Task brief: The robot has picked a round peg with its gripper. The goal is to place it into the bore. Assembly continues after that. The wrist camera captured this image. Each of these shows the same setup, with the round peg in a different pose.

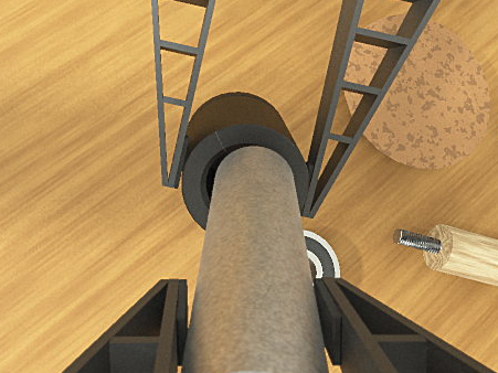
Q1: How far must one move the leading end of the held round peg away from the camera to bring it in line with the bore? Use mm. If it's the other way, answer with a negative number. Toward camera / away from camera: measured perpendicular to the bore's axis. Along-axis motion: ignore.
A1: 3
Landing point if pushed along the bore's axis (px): (251, 175)
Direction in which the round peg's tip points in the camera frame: [0.13, -0.28, 0.95]

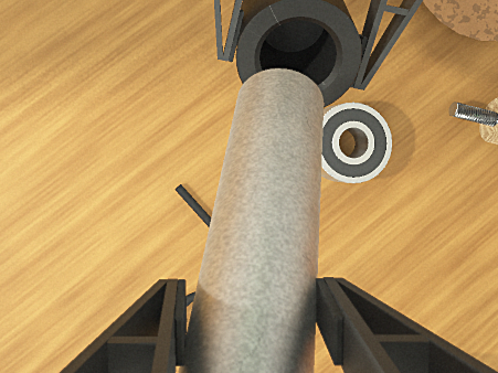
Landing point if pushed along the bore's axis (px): (276, 60)
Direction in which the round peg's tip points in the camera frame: [0.21, -0.65, 0.73]

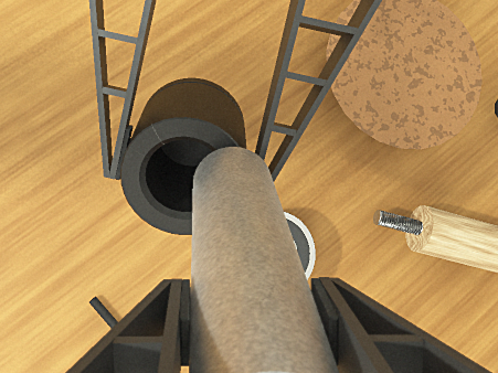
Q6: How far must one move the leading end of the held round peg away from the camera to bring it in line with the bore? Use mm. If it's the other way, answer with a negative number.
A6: 1
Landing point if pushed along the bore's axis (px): (232, 179)
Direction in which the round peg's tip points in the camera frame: [0.04, -0.28, 0.96]
